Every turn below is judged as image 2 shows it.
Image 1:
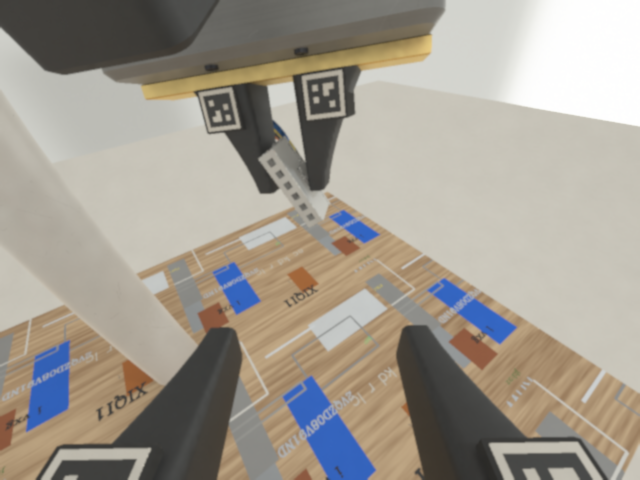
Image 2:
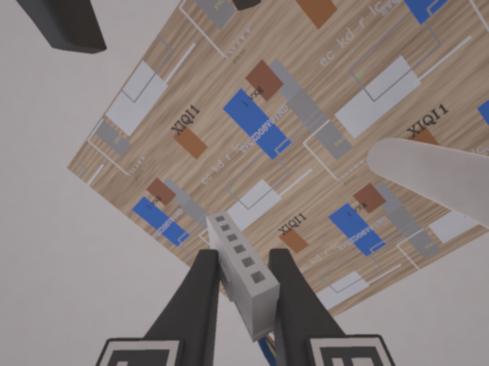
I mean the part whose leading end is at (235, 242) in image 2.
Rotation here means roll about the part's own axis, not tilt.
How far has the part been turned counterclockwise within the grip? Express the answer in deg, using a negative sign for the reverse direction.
26
